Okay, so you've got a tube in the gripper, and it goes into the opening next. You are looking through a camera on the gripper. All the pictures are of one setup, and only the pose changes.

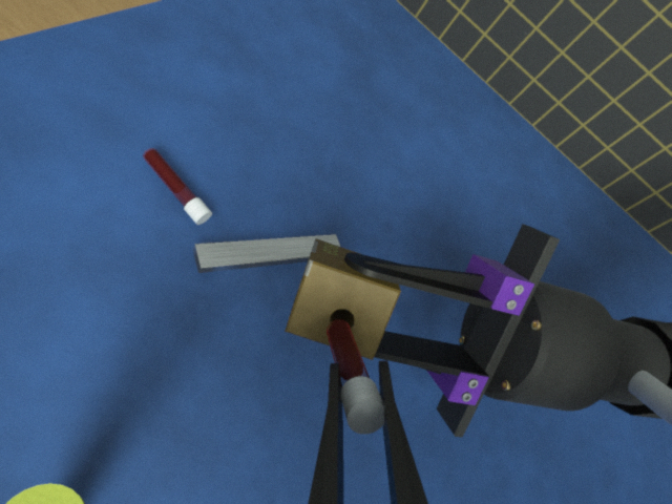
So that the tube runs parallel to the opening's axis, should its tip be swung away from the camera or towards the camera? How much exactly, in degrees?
2° away

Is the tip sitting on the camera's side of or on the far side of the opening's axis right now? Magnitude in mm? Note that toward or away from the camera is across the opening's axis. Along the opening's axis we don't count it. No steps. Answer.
0 mm

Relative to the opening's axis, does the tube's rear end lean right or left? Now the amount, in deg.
10° right

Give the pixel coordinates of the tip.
(337,329)

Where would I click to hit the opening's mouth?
(342,320)

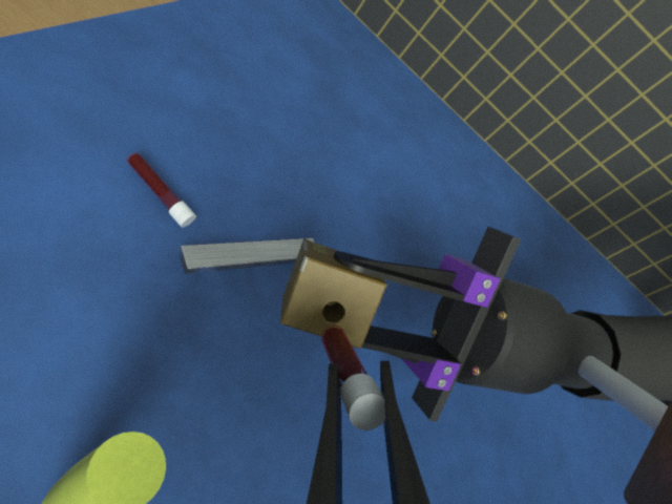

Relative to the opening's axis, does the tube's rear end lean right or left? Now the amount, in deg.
7° right

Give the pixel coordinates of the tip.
(332,335)

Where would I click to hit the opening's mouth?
(333,312)

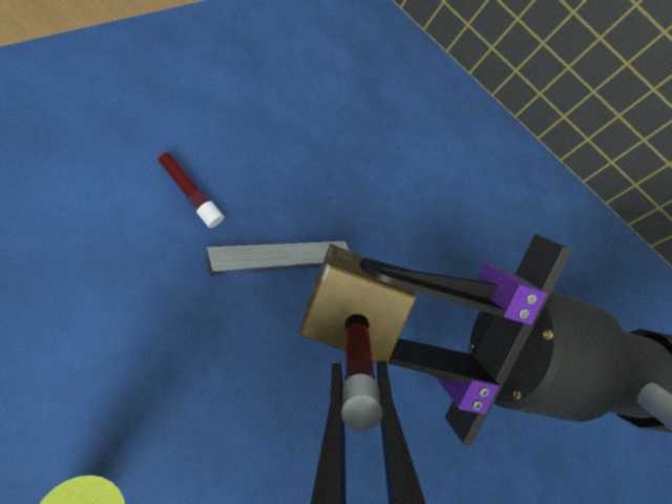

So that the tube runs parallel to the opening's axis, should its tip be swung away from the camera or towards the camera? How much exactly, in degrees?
0°

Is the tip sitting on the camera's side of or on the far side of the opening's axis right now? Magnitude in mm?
0 mm

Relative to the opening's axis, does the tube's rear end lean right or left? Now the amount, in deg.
0°

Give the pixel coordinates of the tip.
(357,333)

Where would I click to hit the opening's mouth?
(356,325)

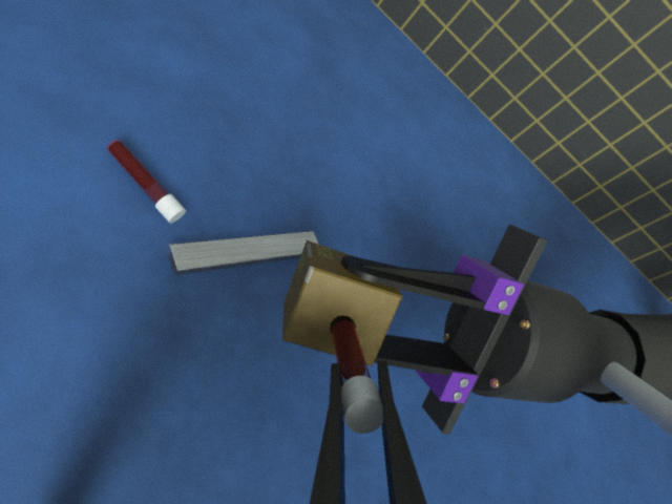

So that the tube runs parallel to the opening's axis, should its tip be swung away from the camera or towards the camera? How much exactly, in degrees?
0°

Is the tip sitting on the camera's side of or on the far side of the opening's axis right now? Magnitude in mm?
0 mm

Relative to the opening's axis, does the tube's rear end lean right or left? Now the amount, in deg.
0°

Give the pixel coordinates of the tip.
(343,330)

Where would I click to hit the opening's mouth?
(342,327)

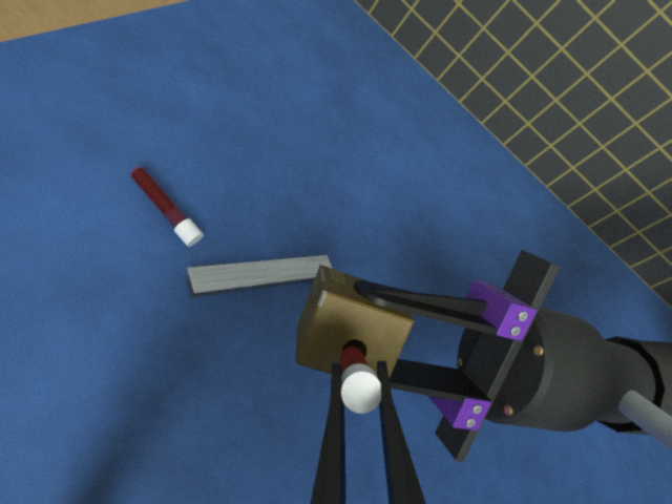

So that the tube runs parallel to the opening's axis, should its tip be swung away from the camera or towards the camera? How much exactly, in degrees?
17° towards

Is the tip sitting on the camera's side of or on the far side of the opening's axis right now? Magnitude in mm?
1 mm to the far side

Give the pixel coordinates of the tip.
(351,358)

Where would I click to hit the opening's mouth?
(354,351)

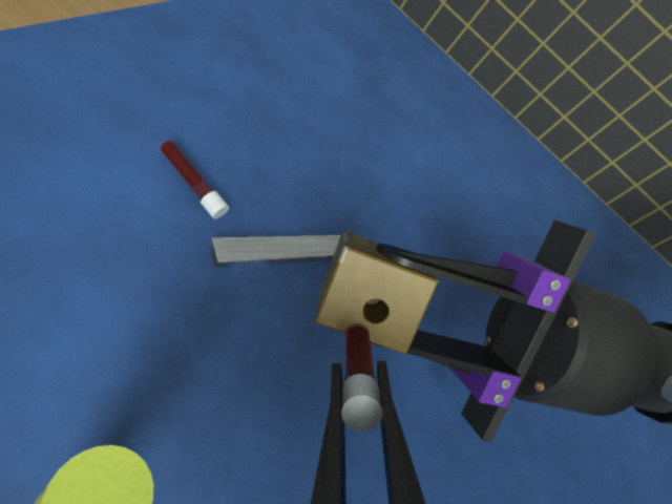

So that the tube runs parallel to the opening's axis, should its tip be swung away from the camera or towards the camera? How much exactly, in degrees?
1° away

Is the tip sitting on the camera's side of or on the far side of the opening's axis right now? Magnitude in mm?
8 mm to the far side

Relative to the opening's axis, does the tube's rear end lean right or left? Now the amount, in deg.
1° left

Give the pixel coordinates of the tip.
(357,333)

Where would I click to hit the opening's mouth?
(375,311)

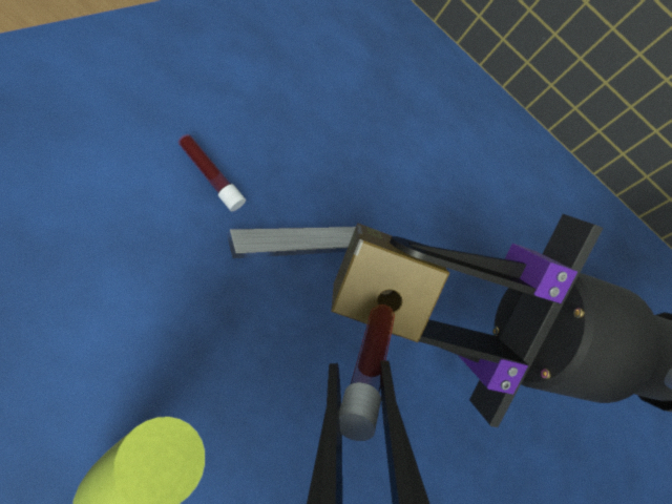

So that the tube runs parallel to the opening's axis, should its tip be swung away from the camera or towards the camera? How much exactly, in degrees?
13° away

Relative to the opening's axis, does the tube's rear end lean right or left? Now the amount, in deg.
16° left

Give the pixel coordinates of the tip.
(382,313)

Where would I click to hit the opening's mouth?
(389,301)

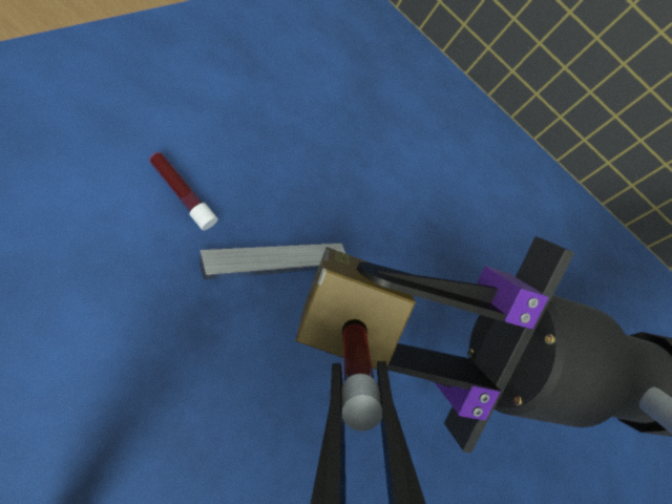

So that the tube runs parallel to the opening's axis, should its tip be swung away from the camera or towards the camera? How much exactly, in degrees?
0°

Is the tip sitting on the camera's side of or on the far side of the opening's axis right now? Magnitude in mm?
0 mm

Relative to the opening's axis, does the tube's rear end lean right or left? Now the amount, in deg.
1° right

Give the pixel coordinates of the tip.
(354,334)

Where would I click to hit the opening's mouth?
(354,331)
